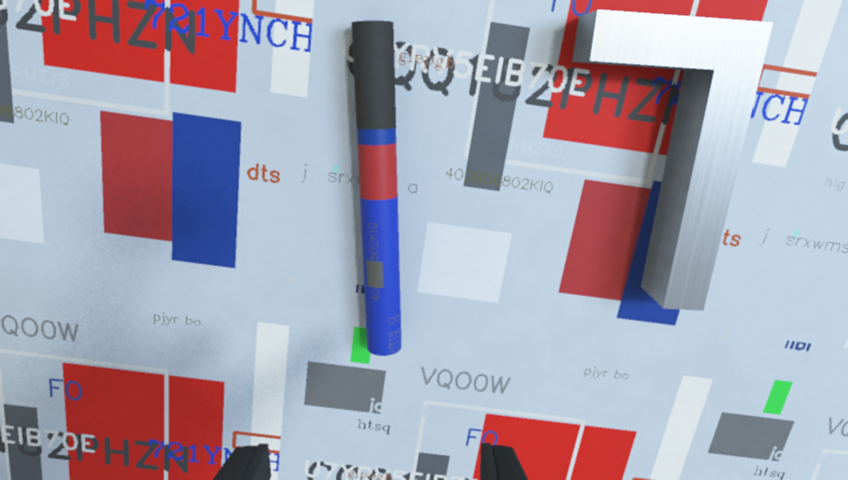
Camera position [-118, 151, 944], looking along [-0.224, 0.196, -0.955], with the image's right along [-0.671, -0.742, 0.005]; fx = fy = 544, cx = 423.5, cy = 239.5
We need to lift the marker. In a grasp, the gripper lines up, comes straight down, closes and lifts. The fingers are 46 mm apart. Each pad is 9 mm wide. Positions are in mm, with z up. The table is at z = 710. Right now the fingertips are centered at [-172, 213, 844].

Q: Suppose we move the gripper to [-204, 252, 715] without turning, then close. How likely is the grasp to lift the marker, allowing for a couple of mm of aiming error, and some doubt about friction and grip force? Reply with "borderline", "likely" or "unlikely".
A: unlikely

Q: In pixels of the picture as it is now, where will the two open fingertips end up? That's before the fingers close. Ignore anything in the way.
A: [336, 361] and [433, 361]

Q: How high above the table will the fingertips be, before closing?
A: 5 mm

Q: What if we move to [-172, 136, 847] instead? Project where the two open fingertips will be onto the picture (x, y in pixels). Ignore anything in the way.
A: [549, 237] and [795, 237]

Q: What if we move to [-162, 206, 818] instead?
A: [288, 352] and [466, 352]

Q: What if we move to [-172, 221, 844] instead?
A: [246, 478] and [453, 478]
